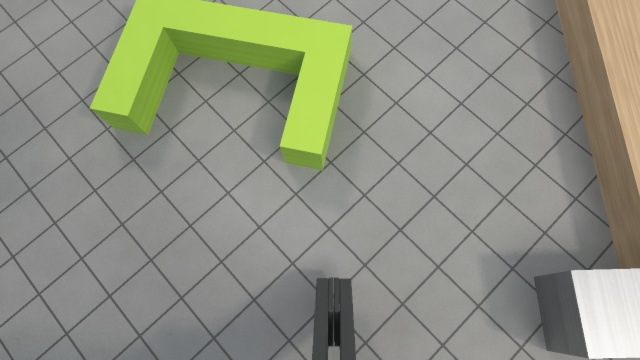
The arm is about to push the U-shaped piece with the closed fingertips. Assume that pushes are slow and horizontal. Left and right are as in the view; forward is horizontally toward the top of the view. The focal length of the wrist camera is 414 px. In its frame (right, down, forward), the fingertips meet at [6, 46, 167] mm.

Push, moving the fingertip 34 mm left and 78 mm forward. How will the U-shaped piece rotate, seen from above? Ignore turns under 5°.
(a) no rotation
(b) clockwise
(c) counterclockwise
a

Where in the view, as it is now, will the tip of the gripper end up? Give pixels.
[258, 120]

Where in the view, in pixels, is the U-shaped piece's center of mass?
[234, 63]

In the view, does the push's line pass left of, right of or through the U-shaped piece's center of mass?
Through it

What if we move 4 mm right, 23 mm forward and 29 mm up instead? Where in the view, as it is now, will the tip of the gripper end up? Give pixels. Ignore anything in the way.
[345, 224]

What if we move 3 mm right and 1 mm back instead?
[342, 297]
